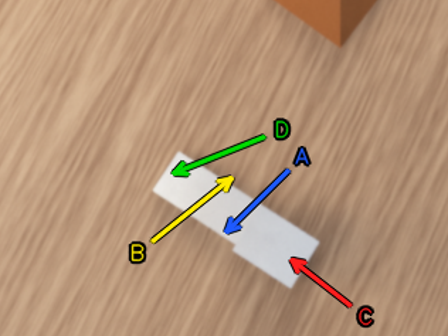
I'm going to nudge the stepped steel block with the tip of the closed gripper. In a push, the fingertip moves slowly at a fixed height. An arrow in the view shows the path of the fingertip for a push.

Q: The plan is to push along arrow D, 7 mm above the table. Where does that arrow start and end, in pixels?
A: From (263, 137) to (174, 172)

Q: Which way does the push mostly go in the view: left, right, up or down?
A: left

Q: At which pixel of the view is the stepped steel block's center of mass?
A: (255, 229)

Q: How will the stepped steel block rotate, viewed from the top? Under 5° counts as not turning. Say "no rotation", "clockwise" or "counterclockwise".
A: counterclockwise
